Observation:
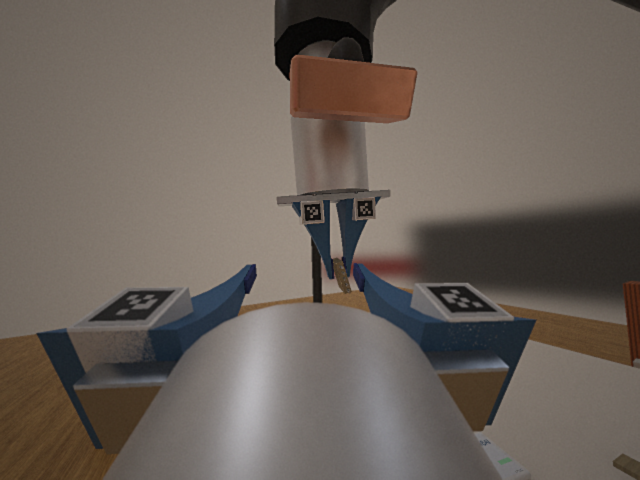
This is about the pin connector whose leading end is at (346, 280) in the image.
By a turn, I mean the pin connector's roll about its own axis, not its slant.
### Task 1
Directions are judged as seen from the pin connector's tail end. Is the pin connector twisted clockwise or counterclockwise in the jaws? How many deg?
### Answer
Clockwise, 13°
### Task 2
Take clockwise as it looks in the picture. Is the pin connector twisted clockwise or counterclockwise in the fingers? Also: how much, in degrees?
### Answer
Counterclockwise, 13°
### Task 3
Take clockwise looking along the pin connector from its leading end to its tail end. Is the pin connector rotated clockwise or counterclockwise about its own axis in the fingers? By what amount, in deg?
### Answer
Counterclockwise, 13°
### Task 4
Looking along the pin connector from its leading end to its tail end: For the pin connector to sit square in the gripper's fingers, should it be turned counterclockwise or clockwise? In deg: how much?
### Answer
Clockwise, 13°
